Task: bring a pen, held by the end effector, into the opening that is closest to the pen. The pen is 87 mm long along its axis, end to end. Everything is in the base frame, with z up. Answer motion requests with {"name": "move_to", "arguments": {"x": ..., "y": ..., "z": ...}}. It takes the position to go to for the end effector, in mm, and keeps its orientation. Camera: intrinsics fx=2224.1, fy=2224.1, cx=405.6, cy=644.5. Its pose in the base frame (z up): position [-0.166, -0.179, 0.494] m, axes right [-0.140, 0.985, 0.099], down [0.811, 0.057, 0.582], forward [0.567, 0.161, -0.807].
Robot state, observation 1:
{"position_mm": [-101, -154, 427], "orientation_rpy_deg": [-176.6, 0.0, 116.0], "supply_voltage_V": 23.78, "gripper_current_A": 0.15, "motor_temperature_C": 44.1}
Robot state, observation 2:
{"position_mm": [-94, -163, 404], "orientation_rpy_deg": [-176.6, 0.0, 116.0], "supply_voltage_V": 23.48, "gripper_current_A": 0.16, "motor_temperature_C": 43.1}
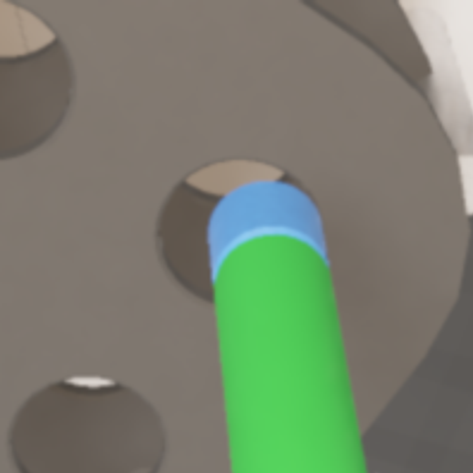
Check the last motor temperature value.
43.1 C
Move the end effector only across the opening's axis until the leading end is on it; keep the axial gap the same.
{"name": "move_to", "arguments": {"x": -88, "y": -164, "z": 404}}
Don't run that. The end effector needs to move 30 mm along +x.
{"name": "move_to", "arguments": {"x": -64, "y": -163, "z": 404}}
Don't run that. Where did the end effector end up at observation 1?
[-101, -154, 427]
